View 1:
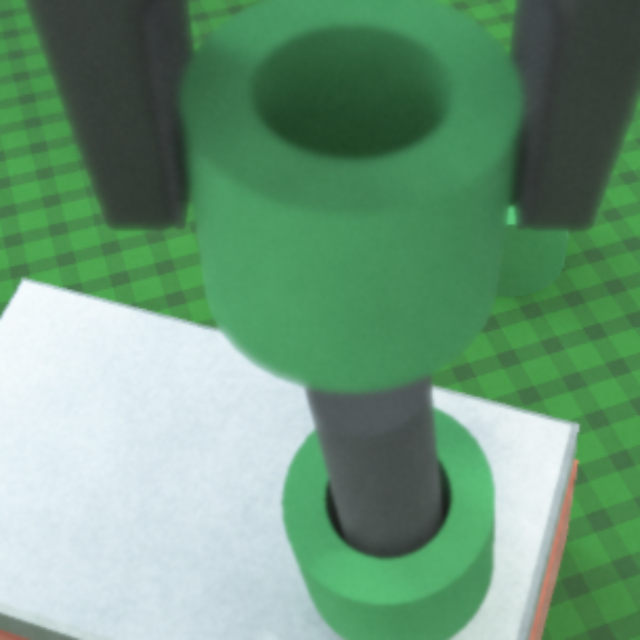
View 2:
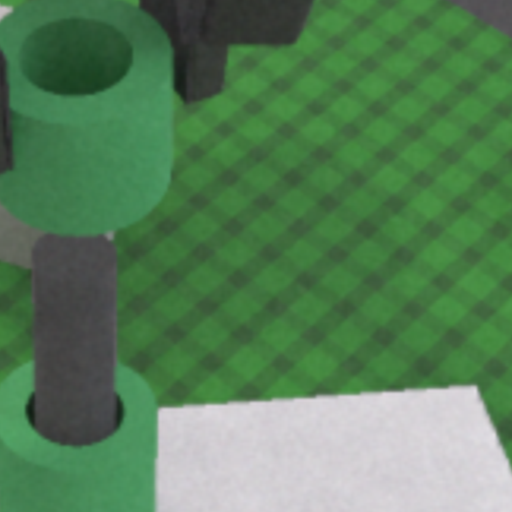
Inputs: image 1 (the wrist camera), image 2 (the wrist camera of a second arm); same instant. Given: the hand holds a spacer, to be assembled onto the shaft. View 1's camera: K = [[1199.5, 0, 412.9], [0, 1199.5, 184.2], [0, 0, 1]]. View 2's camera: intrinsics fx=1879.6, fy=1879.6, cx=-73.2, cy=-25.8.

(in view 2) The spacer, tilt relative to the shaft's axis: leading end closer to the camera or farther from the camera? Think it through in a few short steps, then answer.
If it were straight, the spacer would be seen about 53° from end-on
It's seen about 43° from end-on
Its rear end leans 53 - 43 = 10° closer to the camera, so its leading end points farther from the camera
Final answer: farther
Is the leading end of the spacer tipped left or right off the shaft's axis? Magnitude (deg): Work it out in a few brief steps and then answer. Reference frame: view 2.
Leading end at [79, 168]
10 mm back along its center line: [77, 108]
If it were straight, that would be at [79, 99]
The difference has a component of 2.1 px left
At about 8.69 px/mm, that's 2.1 / 8.69 = 0.2 mm
Its rear end leans asin(0.2 / 10) = 1° that way, so its leading end points right
Final answer: right, 1°
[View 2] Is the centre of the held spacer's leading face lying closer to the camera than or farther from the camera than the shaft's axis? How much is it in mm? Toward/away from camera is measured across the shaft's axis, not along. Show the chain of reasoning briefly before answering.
View 2: leading end at [79, 168], shaft at [74, 254]
View 1: leading end at [352, 272], shaft at [367, 377]
Let g be the gap along the axis, d the offset away from view 2's camera, and s the offset to the right in view 2
s ≈ 0.6 mm
In view 2 it looks 10.0 mm out along the axis: 0.77 g + 0.64 d = 10.0
In view 1 it looks 7.8 mm out along the axis: 0.46 g - 0.73 d + 0.51 s = 7.8
Solving: g = 14.1 mm, d = -1.4 mm
Final answer: closer, 1.4 mm
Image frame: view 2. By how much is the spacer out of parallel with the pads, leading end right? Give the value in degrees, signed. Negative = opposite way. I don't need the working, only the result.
0
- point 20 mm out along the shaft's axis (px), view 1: [344, 246]
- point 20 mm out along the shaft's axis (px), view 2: [73, 122]
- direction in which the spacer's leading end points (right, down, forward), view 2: [0.08, 0.76, 0.65]
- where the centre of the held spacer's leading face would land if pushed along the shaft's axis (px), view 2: [79, 261]
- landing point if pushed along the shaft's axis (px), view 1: [367, 361]
